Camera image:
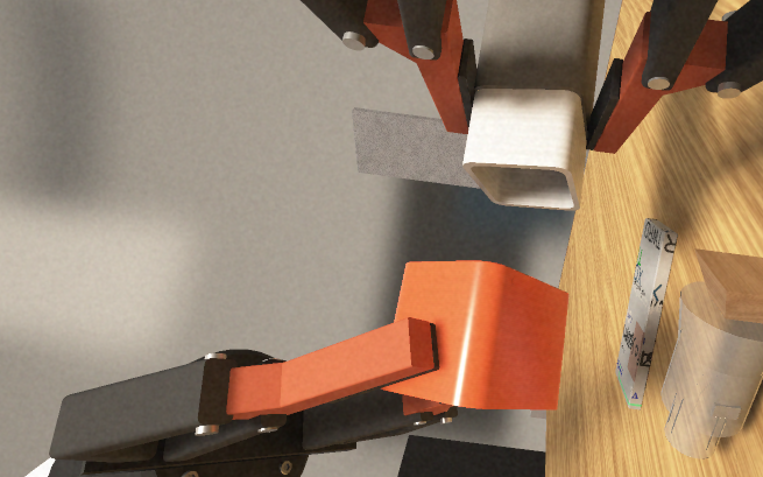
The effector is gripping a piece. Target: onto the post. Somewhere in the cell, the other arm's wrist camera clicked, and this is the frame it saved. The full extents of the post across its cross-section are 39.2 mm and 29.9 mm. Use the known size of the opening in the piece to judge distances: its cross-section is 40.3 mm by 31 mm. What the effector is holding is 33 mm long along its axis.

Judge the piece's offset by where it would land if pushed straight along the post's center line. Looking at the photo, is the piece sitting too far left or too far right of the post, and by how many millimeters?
Too far left, 6 mm
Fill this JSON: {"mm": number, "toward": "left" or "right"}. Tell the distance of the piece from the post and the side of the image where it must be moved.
{"mm": 6, "toward": "right"}
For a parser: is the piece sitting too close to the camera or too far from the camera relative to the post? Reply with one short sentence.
It is too far from the camera.
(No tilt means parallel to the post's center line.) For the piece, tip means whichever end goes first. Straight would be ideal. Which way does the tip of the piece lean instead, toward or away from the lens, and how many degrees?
Away from the lens, 3.9°
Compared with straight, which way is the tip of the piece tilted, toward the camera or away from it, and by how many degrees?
Away from the camera, 3.9°
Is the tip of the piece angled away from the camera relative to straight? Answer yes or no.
yes
